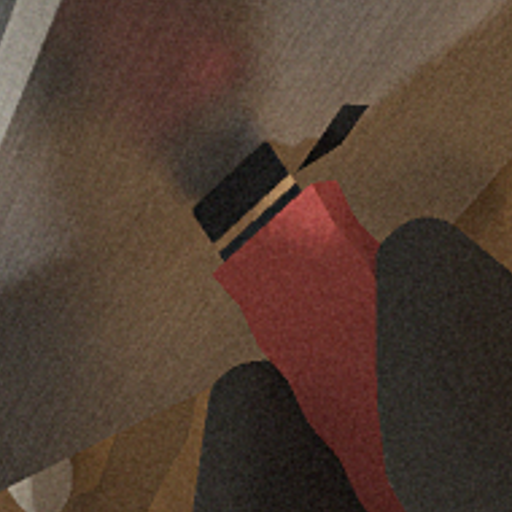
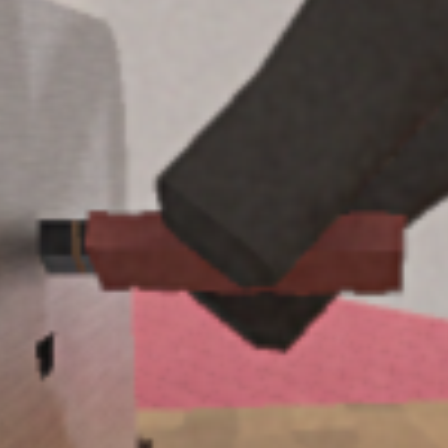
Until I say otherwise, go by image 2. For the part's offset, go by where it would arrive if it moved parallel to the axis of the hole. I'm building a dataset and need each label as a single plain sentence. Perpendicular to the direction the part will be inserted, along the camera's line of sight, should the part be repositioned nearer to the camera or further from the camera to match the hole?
It should be repositioned further from the camera.
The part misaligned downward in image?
No
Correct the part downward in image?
Yes
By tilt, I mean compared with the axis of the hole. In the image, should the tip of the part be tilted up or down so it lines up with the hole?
down
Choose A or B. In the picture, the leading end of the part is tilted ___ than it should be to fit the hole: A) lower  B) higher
B
